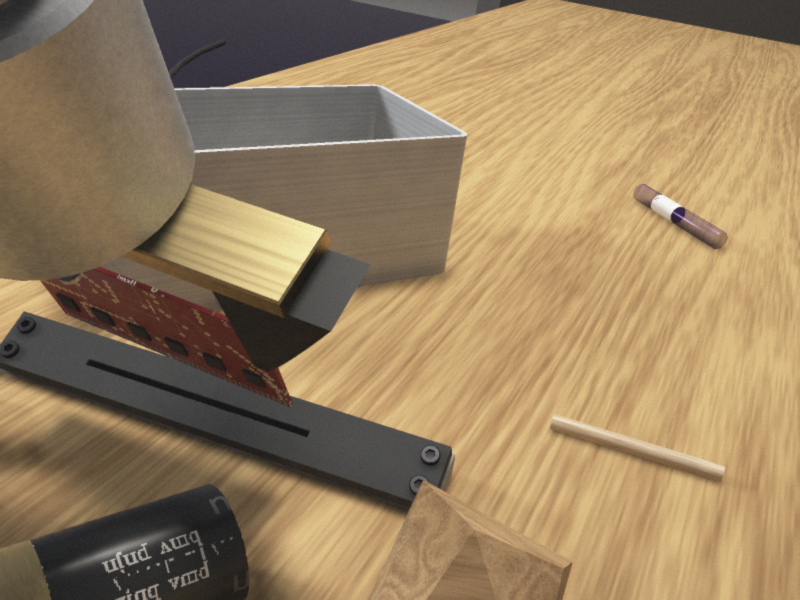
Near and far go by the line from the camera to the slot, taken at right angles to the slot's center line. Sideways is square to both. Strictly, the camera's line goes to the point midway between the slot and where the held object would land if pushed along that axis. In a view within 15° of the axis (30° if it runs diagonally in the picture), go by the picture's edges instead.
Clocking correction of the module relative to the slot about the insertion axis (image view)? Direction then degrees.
CCW 5 deg

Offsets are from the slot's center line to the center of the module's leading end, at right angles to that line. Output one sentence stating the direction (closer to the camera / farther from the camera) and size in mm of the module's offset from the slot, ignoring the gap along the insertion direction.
The module is 0.8 mm farther from the camera.

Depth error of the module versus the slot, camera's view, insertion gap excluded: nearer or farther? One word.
farther

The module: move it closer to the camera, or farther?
Closer

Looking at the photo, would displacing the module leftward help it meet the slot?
Yes
